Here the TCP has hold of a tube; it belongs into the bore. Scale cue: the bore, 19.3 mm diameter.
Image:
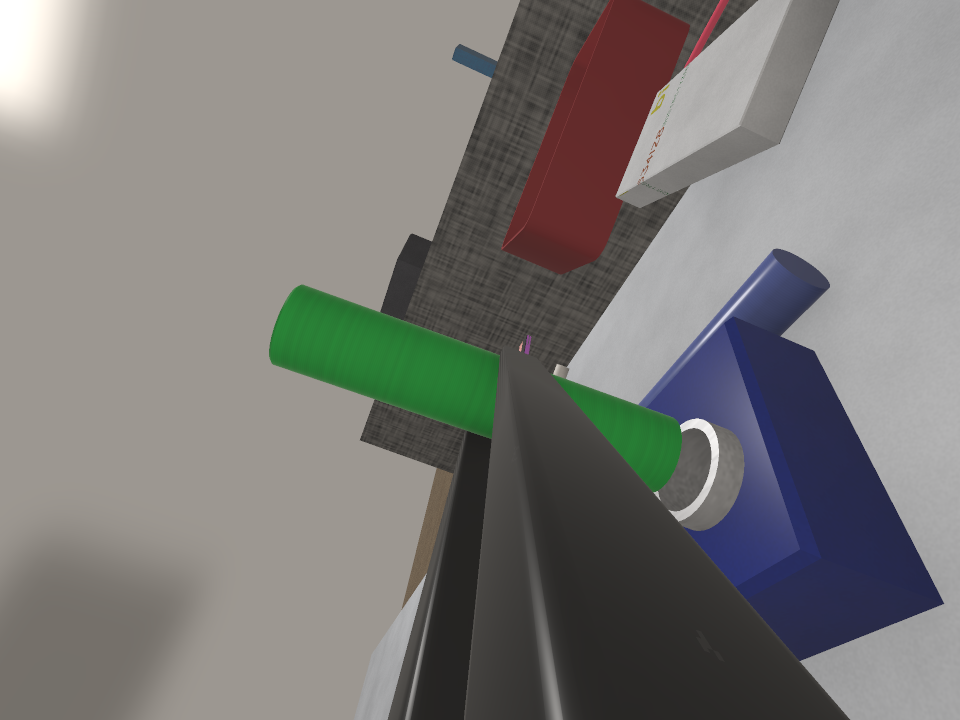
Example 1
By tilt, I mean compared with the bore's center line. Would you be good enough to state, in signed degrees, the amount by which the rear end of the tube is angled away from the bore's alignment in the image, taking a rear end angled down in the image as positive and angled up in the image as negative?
+2°

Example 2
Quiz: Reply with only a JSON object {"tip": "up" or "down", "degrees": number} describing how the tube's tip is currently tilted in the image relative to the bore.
{"tip": "up", "degrees": 2}

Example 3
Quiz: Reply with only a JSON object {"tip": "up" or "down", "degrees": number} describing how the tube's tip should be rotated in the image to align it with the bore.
{"tip": "down", "degrees": 2}

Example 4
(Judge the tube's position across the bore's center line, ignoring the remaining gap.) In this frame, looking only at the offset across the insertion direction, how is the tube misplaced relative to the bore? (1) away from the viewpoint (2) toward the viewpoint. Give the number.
1

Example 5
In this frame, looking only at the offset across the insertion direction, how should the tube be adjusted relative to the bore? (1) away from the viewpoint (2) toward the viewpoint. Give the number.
2

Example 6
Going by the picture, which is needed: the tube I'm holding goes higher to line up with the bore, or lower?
lower
